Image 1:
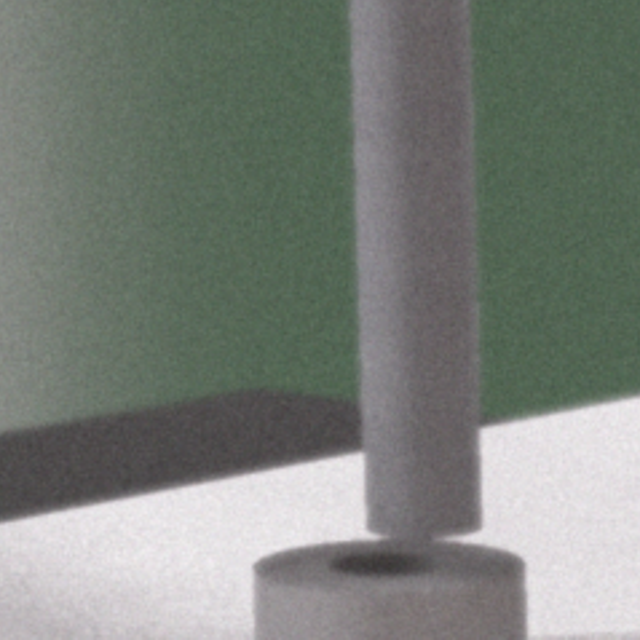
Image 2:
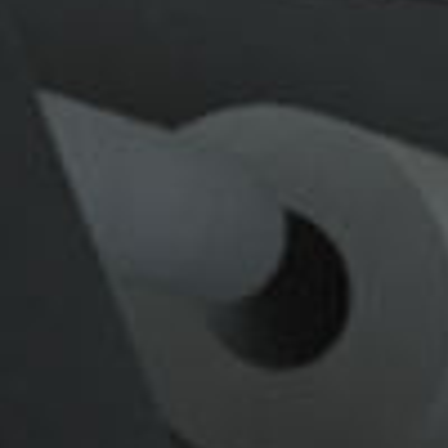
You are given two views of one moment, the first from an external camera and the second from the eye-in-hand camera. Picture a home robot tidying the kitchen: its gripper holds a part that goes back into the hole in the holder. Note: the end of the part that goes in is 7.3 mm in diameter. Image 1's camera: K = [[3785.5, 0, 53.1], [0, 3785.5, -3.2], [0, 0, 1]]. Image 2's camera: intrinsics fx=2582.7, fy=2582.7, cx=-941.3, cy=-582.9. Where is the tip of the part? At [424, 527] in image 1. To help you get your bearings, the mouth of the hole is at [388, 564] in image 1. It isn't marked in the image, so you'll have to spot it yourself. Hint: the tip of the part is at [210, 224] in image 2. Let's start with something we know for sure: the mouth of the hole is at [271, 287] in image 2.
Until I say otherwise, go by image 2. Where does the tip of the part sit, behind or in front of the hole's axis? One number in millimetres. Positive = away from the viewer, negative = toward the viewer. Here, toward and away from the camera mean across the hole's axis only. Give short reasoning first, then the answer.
Image 2: tip at [210, 224], hole at [271, 287]
Image 1: tip at [424, 527], hole at [388, 564]
Let g be the gap along the axis, d the offset away from image 2's camera, and s the offset downward in image 2
s ≈ -2.1 mm
In image 2 it looks 3.0 mm out along the axis: 0.44 g + 0.9 d + 0.01 s = 3.0
In image 1 it looks 2.2 mm out along the axis: 0.98 g + 0.02 d + 0.2 s = 2.2
Solving: g = 2.6 mm, d = 2.1 mm
Answer: 2.1

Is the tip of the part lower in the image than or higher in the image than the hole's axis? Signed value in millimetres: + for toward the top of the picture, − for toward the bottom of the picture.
2.1
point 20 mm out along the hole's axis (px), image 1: [379, 246]
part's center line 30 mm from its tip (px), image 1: [411, 44]
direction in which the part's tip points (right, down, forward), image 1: [0.03, 1.00, 0.05]
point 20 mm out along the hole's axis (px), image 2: [48, 228]
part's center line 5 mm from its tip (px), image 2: [156, 209]
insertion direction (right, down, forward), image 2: [0.76, 0.32, 0.57]
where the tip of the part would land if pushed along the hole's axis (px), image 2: [237, 232]
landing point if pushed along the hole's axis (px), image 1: [425, 570]
